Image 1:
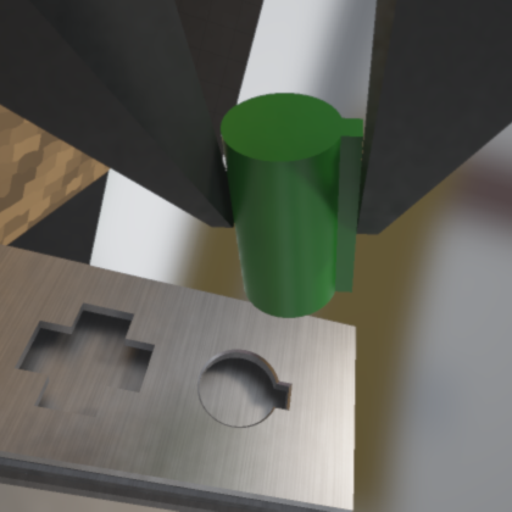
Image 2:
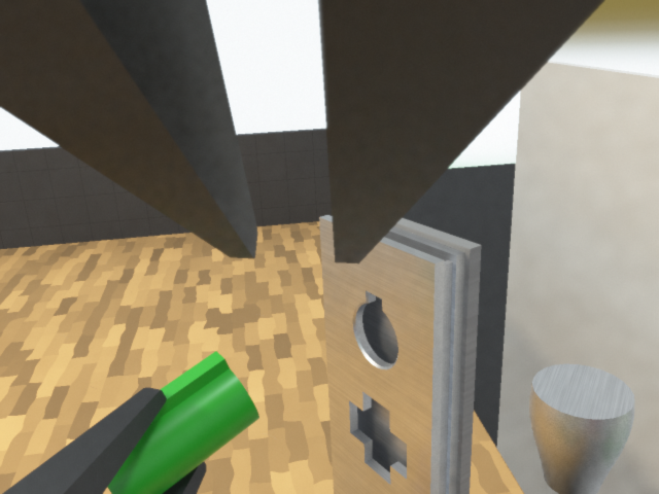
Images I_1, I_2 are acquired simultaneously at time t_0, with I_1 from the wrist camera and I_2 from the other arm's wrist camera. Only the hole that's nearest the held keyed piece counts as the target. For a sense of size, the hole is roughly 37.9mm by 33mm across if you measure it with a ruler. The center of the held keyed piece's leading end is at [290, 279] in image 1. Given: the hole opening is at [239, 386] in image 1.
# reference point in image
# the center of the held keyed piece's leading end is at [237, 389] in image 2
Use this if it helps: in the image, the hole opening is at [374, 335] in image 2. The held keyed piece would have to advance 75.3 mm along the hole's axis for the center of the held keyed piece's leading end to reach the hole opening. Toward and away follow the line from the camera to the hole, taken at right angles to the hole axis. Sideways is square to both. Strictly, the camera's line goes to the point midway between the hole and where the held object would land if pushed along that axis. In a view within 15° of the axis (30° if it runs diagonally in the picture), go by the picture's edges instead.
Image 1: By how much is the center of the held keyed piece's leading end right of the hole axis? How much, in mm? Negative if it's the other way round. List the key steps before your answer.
Leading end at [290, 279], hole at [239, 386]
Gap along the axis ≈ 75.3 mm
Pushed straight in, it lands at [243, 387]
Its miss has a component of 4.1 px right
Scale that way ≈ 2.38 px/mm
Offset = 4.1 / 2.38 = 1.7 mm
So: 1.7
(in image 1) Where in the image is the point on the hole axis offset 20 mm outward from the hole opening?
[249, 362]
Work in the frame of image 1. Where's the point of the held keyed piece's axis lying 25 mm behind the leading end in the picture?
[287, 224]
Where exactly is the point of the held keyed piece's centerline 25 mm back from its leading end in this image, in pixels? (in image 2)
[187, 426]
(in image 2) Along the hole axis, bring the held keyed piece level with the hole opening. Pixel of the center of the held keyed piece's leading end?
[374, 332]
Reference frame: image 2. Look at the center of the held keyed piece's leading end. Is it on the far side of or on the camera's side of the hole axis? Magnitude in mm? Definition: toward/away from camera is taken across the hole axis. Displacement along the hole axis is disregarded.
1.0 mm to the camera's side
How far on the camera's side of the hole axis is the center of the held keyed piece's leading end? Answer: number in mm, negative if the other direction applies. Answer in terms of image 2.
1.0
